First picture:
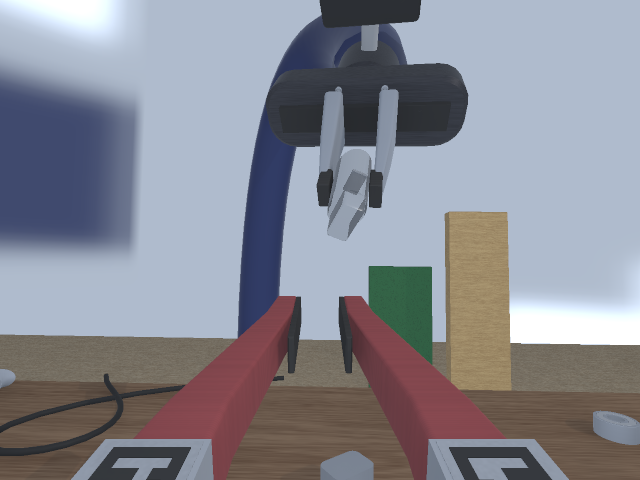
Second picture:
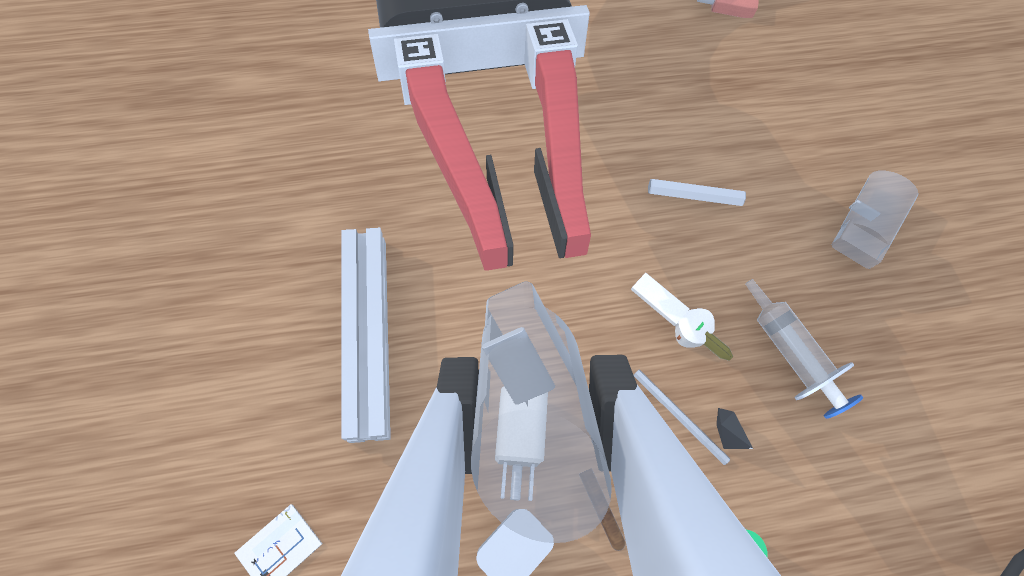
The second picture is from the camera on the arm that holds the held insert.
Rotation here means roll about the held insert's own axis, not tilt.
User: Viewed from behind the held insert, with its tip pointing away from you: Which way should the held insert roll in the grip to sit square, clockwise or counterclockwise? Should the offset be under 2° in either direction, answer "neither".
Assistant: clockwise

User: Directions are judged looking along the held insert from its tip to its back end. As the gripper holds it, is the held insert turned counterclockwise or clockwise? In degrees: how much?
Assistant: clockwise, 26°

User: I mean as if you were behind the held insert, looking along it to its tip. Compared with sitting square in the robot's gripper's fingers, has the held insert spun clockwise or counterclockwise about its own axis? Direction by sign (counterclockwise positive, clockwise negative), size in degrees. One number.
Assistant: 26

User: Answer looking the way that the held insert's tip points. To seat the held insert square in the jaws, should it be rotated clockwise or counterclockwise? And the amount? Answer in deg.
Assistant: clockwise, 26°

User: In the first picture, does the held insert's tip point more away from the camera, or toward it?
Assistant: toward
